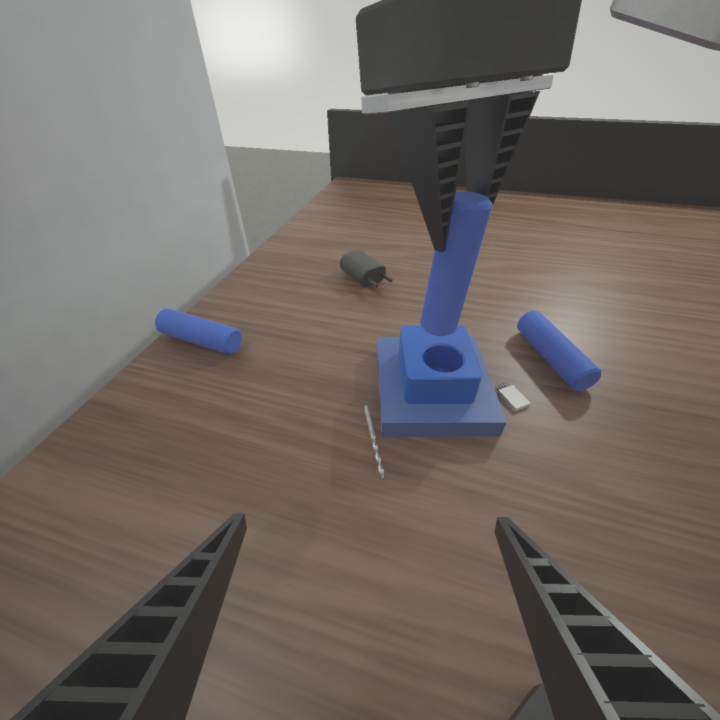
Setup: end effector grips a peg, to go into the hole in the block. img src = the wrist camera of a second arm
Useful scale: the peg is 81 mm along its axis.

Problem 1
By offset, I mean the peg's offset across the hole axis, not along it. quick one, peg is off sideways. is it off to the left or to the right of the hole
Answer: to the left

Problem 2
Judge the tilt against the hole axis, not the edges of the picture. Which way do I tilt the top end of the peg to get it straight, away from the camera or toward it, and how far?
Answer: Toward the camera, 2 degrees

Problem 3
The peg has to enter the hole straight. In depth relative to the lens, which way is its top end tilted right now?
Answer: Away from the lens

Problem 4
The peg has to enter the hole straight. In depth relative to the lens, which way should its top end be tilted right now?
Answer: Toward the lens

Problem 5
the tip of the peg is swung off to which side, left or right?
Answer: left
